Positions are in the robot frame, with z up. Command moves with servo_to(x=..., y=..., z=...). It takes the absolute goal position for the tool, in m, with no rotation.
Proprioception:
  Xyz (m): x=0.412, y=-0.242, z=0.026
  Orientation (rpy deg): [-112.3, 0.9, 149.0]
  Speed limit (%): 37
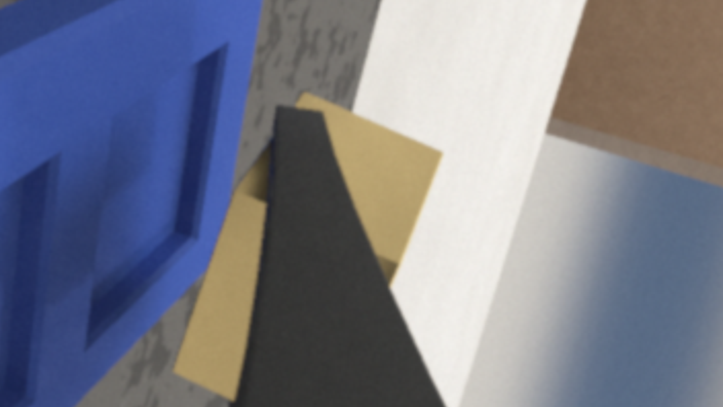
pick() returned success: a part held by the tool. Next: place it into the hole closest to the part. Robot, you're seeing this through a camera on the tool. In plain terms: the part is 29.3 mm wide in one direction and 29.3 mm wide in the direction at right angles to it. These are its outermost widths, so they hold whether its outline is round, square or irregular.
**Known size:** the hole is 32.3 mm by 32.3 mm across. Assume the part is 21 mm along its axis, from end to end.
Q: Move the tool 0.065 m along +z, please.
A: servo_to(x=0.412, y=-0.242, z=0.091)
